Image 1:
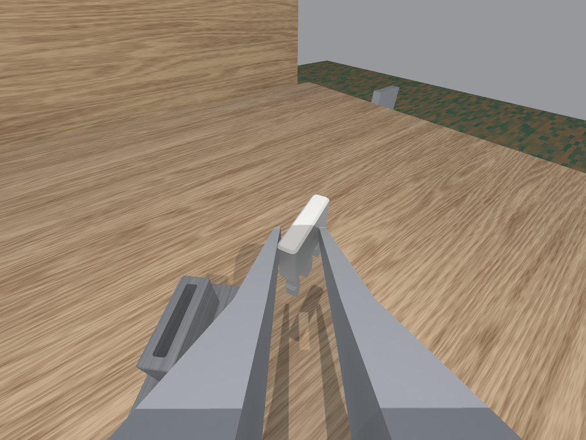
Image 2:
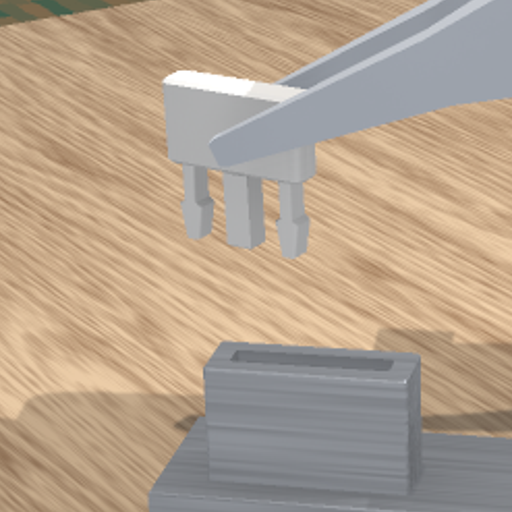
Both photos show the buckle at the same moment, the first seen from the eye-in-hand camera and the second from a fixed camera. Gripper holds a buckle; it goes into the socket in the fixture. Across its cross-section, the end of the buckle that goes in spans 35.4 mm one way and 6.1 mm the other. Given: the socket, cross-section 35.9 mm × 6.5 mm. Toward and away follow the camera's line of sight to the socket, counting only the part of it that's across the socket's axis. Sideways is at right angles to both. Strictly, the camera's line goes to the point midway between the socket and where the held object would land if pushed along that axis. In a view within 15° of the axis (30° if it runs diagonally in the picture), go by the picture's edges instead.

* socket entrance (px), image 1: (177,316)
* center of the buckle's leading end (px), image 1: (304,271)
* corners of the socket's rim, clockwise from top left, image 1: (186,283), (198,284), (165,357), (151,356)
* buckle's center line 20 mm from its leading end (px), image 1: (304,248)
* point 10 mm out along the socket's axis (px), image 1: (170,307)
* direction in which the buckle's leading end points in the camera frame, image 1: [0.02, 0.74, 0.67]
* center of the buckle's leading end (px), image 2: (246,244)
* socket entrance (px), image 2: (312,360)
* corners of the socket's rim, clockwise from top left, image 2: (236,349), (395,359), (389,371), (229,361)
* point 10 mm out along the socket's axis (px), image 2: (310,318)
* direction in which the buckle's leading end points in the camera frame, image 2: [0.05, 0.91, 0.41]
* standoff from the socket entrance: 2.9 mm
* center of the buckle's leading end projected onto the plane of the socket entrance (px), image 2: (247,255)
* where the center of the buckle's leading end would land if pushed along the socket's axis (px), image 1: (304,274)
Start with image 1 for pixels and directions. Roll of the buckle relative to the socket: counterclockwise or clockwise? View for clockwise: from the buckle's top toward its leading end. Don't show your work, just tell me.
clockwise
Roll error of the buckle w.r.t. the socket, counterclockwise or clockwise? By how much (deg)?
21° clockwise
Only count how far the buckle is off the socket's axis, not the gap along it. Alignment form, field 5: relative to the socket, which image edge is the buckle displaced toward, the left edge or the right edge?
Right edge
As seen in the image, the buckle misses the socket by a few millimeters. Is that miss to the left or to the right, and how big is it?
To the right, 68.4 mm
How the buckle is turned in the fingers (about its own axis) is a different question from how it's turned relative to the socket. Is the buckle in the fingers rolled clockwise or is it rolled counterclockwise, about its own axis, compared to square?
clockwise
